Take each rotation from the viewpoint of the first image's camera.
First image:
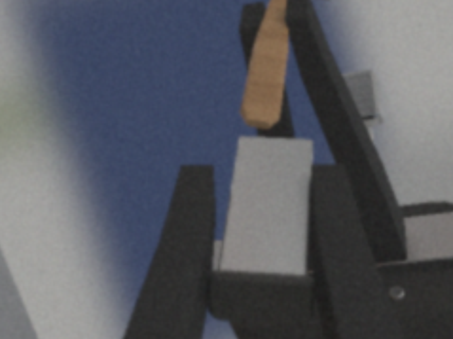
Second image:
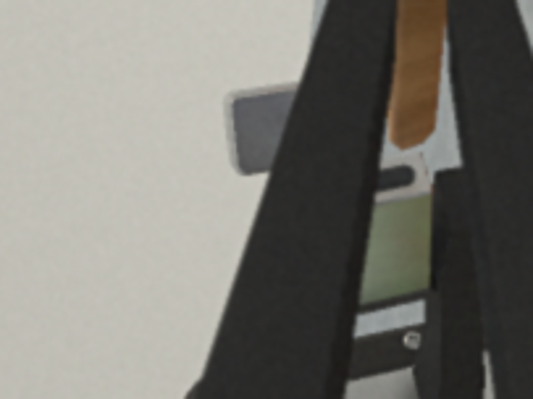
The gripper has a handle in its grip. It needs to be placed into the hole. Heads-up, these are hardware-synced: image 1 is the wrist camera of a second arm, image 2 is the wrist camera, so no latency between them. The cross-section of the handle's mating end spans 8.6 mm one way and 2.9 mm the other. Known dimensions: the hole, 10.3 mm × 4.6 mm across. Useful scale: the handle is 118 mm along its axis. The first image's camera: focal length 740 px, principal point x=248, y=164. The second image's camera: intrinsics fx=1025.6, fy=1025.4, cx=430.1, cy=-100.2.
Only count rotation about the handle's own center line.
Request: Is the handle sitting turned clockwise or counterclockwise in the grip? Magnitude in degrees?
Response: Clockwise, 21.8°
